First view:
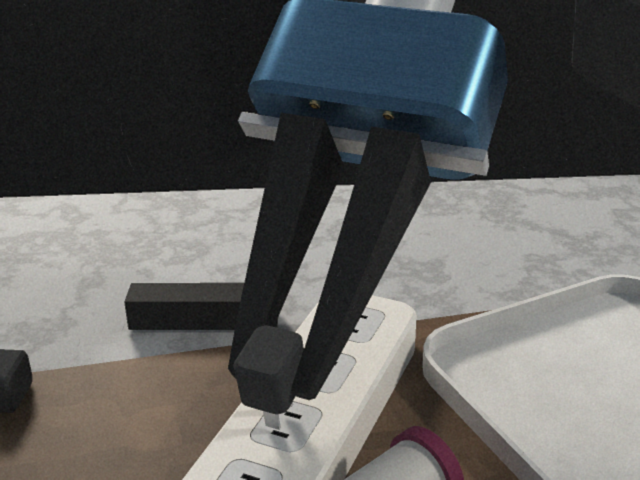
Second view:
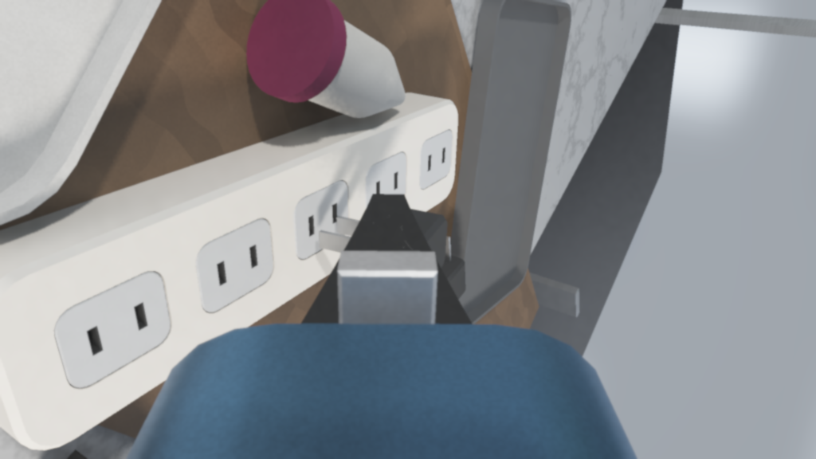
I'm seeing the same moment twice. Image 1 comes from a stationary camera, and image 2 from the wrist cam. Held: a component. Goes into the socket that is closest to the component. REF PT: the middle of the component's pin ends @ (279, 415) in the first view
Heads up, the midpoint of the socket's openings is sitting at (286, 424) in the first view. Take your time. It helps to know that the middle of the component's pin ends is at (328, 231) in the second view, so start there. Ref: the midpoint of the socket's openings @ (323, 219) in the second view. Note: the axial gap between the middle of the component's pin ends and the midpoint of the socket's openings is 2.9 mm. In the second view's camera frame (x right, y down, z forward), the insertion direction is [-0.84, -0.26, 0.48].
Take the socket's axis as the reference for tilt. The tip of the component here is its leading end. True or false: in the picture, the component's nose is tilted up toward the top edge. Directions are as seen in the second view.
False

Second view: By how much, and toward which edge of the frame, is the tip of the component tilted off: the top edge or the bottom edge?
5.5° toward the bottom edge

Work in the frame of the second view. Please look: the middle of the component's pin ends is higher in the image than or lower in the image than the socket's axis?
lower

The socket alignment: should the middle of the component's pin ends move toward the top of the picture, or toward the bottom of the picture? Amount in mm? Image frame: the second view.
up, 3.4 mm

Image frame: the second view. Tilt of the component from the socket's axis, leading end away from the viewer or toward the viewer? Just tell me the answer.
toward

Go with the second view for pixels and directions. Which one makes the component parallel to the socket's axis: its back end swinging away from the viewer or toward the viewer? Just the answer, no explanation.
toward

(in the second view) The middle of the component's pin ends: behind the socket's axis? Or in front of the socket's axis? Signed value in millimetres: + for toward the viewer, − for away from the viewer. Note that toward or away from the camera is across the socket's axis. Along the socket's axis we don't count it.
-1.2

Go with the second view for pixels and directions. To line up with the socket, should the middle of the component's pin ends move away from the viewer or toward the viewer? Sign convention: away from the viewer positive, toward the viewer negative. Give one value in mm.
-1.2
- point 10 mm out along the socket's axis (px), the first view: (286, 406)
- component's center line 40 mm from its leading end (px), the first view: (268, 349)
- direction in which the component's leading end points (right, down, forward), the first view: [0.09, 0.77, 0.63]
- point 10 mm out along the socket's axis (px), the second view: (345, 226)
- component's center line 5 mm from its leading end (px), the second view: (340, 234)
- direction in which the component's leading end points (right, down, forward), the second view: [-0.93, -0.19, 0.33]
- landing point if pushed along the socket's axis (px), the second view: (322, 229)
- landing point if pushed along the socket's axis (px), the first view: (280, 421)

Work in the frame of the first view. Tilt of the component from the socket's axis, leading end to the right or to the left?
right
